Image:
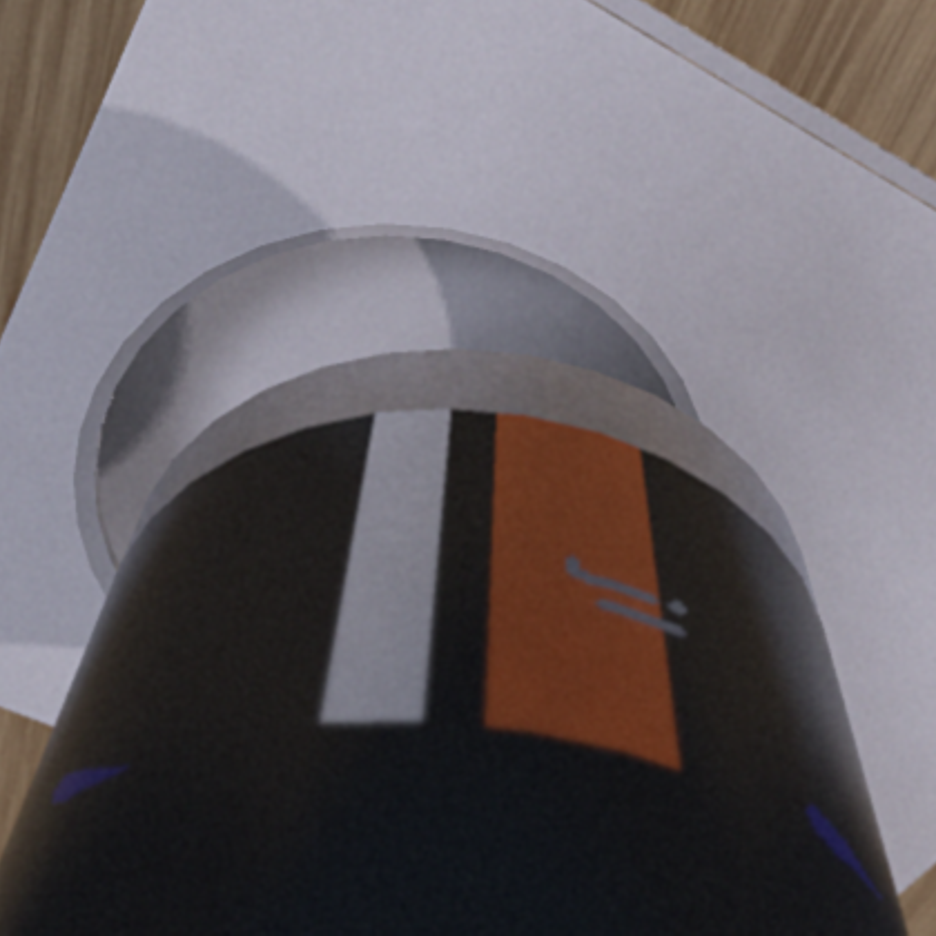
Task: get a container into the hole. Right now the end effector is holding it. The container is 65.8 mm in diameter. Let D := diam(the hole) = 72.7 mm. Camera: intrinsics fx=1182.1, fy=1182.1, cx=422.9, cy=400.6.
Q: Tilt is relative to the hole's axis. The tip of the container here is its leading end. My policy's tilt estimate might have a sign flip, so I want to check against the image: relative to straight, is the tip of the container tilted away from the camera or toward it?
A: The tip is tilted toward the camera.

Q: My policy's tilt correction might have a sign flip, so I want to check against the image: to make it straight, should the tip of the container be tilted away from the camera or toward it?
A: The tip should be tilted away from the camera.

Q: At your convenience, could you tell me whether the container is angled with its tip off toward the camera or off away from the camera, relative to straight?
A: Toward

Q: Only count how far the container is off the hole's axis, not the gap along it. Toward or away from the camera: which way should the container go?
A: Away from the camera

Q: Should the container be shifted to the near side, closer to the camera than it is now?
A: No

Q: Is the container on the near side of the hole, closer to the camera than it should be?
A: Yes

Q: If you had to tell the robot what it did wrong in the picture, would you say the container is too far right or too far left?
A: I'd say it's too far right.

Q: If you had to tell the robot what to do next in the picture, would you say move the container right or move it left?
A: I'd say move it left.

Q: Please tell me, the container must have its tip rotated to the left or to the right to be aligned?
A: To the left.
